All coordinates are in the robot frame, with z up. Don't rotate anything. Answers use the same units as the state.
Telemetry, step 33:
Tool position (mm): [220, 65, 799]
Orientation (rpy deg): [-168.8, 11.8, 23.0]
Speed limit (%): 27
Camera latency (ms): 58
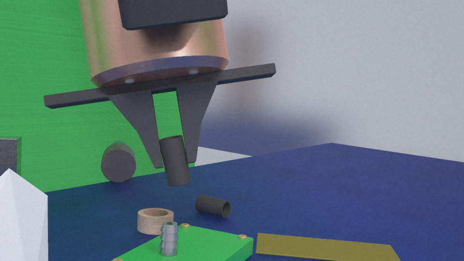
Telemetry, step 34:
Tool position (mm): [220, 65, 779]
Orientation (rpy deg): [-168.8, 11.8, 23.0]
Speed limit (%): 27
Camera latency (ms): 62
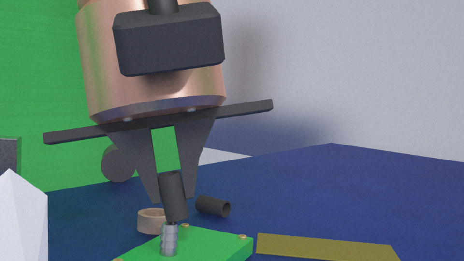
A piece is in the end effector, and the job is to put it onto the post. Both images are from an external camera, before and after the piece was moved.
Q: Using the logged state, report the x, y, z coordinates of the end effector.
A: [220, 65, 779]

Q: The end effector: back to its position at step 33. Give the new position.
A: [220, 65, 799]

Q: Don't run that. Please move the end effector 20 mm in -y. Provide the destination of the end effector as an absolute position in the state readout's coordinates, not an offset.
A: [220, 45, 779]

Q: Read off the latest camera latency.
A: 62 ms
